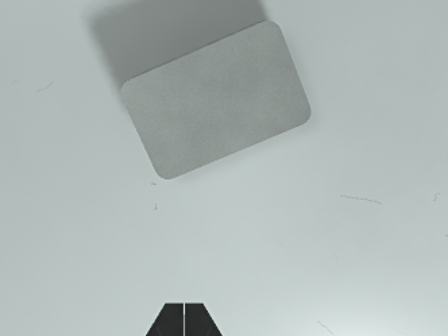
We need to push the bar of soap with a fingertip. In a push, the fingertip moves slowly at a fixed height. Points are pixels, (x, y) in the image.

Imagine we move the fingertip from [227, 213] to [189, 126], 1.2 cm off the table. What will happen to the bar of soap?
It slides, and turns clockwise by about 25° (seen from above).
